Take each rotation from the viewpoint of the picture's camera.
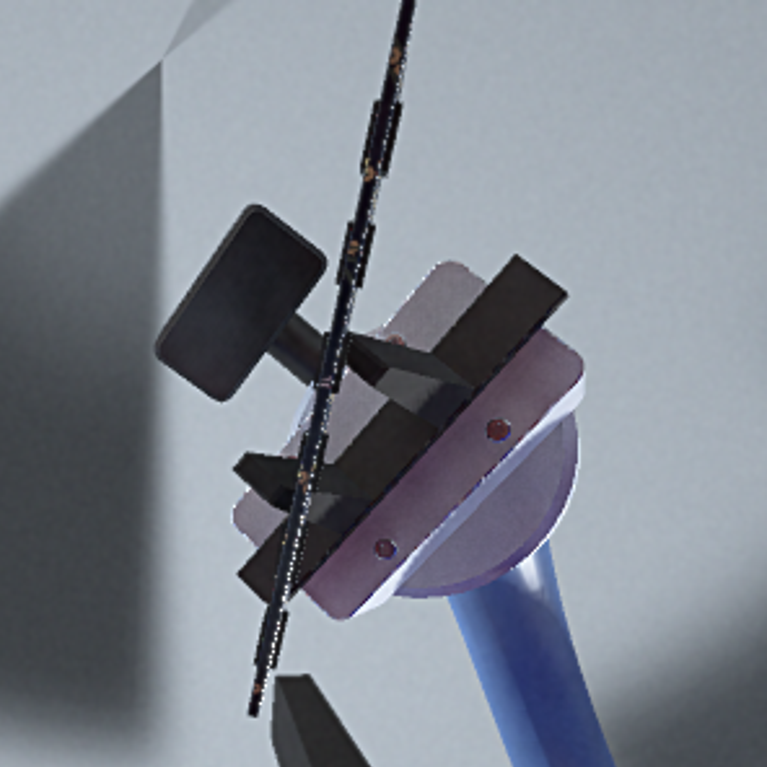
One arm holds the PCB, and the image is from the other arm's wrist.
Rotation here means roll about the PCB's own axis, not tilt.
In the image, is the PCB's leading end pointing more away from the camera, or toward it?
Toward
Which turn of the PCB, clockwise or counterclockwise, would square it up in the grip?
Clockwise
